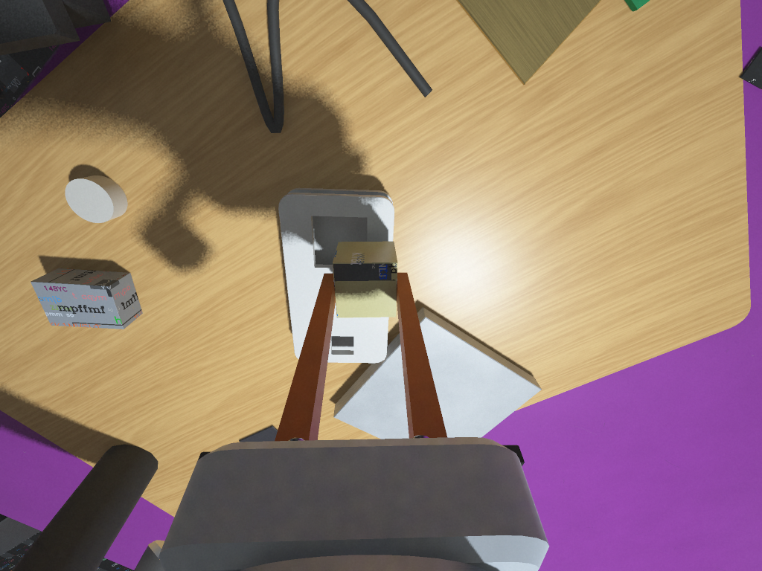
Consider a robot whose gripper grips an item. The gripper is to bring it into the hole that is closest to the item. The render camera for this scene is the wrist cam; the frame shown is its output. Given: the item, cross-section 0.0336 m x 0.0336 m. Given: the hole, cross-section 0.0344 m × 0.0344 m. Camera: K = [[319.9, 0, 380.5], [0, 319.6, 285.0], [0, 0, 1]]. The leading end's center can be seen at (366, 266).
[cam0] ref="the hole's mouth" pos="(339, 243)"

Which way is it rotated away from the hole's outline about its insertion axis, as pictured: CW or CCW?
CCW
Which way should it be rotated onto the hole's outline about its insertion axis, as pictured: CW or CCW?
CW
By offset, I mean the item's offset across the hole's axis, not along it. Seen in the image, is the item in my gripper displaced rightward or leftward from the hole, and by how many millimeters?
Rightward, 18.9 mm
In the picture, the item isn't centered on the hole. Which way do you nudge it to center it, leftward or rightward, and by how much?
Leftward, 18.9 mm
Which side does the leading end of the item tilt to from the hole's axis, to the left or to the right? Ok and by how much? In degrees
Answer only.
0°
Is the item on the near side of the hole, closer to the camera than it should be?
No
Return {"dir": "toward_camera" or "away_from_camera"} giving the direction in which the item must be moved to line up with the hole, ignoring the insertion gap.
{"dir": "toward_camera"}
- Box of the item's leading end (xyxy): [338, 241, 393, 290]
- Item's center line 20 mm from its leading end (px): (366, 280)
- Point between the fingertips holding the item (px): (366, 280)
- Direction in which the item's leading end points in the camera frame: [-0.02, -0.46, 0.89]
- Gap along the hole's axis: 8.9 mm
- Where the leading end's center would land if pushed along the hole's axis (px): (367, 261)
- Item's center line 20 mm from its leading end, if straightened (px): (366, 280)
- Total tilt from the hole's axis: 0°
